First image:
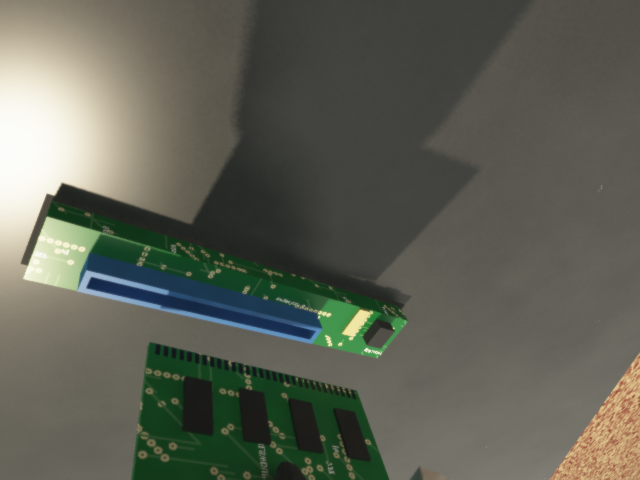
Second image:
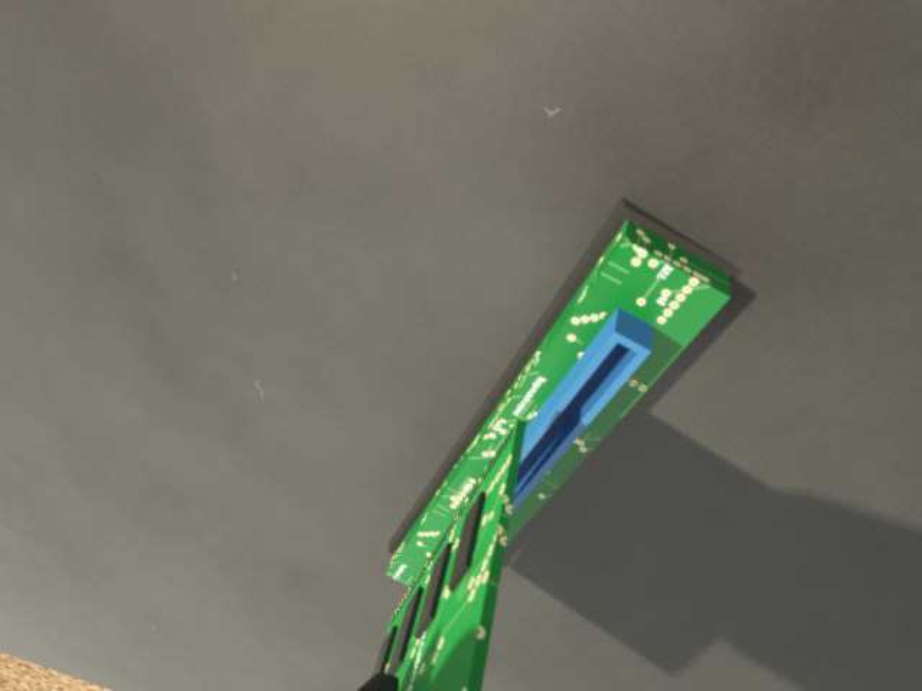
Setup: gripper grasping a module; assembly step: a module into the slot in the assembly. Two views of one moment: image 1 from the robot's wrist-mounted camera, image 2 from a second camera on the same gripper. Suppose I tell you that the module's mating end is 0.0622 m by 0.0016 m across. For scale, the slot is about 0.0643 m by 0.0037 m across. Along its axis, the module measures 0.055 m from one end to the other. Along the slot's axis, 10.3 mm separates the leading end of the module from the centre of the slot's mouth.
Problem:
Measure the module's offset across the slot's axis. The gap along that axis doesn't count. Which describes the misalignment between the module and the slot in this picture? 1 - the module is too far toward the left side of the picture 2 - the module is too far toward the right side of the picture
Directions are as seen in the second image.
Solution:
1
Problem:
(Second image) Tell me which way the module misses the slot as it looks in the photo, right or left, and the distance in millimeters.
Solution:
Left, 11.2 millimeters
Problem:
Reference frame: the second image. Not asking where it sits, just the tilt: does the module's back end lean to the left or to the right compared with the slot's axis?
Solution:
right
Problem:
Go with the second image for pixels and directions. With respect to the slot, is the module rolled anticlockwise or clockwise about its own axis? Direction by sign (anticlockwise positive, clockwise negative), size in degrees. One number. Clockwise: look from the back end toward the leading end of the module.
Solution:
1.8
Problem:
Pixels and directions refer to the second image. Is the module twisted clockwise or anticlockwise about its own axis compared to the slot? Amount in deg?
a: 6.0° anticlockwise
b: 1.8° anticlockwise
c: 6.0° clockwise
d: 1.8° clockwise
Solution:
b
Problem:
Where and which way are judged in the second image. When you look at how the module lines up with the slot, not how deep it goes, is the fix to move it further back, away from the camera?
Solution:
No
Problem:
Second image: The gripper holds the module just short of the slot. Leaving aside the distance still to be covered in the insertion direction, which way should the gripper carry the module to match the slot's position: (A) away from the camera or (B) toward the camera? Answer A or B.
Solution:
B
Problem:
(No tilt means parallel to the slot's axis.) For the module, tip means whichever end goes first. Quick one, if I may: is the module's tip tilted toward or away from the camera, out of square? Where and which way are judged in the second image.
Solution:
Away
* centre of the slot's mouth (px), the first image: (214, 312)
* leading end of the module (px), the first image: (262, 370)
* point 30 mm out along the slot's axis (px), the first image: (230, 405)
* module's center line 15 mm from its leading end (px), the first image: (269, 414)
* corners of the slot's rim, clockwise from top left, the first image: (91, 276), (316, 331), (310, 339), (85, 288)
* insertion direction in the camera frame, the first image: [-0.28, -0.56, 0.78]
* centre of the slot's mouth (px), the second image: (534, 461)
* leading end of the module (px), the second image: (451, 530)
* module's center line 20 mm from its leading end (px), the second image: (427, 620)
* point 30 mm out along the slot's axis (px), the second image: (499, 600)
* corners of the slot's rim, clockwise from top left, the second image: (617, 342), (638, 353), (473, 548), (458, 540)
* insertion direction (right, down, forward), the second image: [0.26, -0.58, 0.77]
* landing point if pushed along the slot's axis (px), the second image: (464, 489)
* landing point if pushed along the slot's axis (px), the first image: (255, 342)
